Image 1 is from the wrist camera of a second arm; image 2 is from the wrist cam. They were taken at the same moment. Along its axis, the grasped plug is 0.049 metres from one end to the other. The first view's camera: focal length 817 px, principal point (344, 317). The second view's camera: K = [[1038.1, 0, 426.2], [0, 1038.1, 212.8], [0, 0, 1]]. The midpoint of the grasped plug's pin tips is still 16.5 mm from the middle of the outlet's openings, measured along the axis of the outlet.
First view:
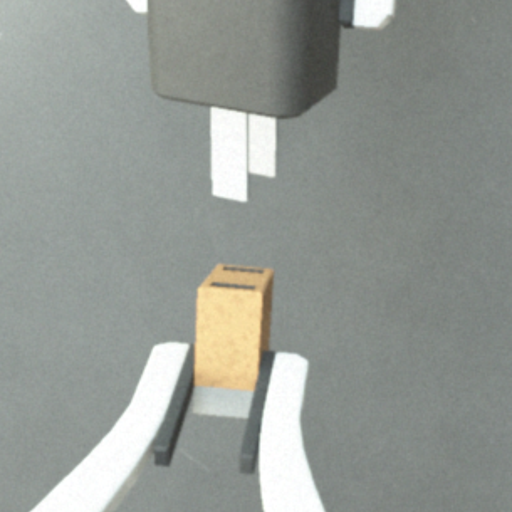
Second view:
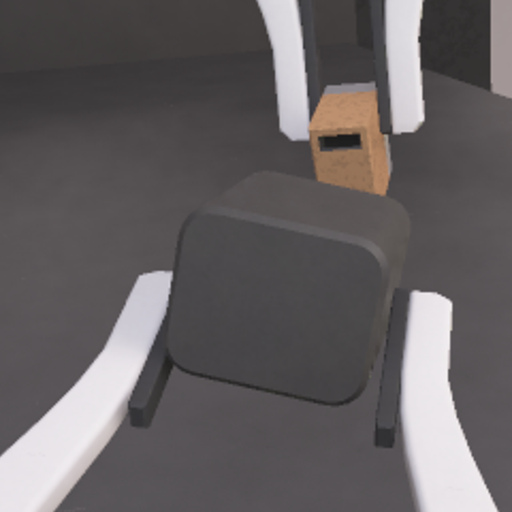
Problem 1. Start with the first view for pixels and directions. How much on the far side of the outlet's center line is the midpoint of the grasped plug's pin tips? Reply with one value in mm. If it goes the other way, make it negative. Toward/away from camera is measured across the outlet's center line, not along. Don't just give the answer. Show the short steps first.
The first view: tip at (246, 185), outlet at (238, 277)
The second view: tip at (334, 231), outlet at (344, 173)
Let g be the gap along the axis, d the offset away from the first view's camera, and s the offset to the right in the first view
s ≈ 0.5 mm
In the first view it looks 16.9 mm out along the axis: 0.97 g + 0.24 d = 16.9
In the second view it looks 10.0 mm out along the axis: 0.43 g + 0.77 d + 0.48 s = 10.0
Solving: g = 16.6 mm, d = 3.4 mm
So: 3.4
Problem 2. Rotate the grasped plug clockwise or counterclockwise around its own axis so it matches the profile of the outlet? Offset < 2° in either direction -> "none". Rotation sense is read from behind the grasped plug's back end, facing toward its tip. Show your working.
Across its tip, its midline runs from (230, 182) to (262, 188)
Matched to the outlet, that would run from (229, 184) to (263, 187)
So it's rolled about 16° clockwise
So: counterclockwise
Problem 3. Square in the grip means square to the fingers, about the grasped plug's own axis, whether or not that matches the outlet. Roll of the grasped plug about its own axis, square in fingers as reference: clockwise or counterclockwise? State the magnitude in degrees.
7° clockwise
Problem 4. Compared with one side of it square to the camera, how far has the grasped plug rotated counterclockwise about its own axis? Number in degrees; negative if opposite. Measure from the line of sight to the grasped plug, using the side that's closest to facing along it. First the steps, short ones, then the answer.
Across its tip, its midline runs from (230, 182) to (262, 188)
Square to the camera, that would run from (228, 185) to (263, 186)
So it's rolled about 25° clockwise
So: -25
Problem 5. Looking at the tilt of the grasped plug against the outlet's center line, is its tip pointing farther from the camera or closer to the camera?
farther
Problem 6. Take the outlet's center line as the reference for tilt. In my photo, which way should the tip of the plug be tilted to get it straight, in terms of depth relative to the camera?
Toward the camera
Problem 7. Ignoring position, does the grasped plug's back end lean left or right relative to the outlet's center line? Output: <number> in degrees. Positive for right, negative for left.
-3
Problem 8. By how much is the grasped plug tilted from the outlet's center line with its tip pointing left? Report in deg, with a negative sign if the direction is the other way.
-3
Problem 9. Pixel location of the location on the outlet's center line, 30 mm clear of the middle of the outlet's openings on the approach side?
(247, 111)
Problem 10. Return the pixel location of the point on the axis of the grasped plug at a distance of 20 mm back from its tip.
(246, 76)
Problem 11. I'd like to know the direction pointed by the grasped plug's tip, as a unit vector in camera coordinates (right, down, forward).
[-0.07, 0.85, 0.52]
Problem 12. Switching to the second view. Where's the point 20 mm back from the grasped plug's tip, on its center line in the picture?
(313, 257)
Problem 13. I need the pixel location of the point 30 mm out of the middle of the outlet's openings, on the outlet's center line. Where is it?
(319, 249)
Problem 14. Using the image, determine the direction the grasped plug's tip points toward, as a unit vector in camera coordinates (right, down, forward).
[0.08, -0.19, 0.98]
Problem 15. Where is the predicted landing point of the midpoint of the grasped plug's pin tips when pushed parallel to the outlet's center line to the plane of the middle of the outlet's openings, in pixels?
(346, 191)
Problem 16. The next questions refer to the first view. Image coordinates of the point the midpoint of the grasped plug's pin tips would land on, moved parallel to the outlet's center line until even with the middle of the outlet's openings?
(241, 273)
